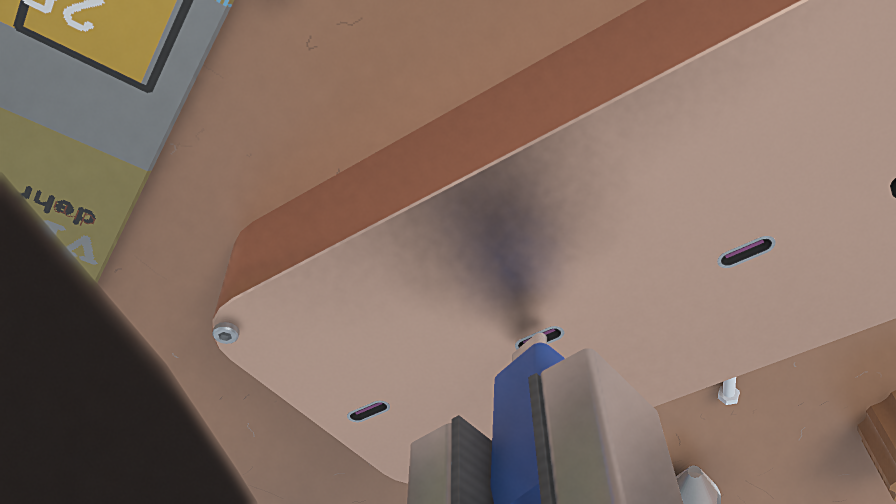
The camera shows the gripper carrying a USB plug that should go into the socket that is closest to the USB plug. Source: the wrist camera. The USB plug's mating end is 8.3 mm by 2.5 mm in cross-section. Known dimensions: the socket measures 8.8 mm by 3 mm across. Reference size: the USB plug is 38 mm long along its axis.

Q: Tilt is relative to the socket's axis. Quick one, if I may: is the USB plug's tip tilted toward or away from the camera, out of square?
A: Away

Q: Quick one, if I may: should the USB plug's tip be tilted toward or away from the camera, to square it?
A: Toward

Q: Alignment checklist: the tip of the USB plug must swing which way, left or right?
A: left

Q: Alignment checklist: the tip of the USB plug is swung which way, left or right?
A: right

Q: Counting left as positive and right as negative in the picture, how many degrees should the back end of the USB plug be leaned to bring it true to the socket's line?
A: -4.1°

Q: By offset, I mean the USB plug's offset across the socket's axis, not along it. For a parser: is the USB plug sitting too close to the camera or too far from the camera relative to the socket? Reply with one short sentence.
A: It is too close to the camera.

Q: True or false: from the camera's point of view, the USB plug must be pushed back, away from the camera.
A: True

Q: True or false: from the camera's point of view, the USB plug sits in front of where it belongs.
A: True

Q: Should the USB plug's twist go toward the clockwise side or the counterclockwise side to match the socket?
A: clockwise

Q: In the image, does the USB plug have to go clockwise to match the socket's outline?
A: Yes.

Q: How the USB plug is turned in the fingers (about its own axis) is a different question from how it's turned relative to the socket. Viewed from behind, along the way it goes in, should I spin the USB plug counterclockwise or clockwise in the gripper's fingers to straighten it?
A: clockwise

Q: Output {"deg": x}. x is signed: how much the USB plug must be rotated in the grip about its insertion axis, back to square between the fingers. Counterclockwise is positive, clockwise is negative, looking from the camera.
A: {"deg": -9.2}

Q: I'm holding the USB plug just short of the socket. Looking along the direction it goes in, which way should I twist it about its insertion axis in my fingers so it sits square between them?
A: Clockwise

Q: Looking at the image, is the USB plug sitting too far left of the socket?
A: Yes

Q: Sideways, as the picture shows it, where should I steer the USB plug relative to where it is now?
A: Further right
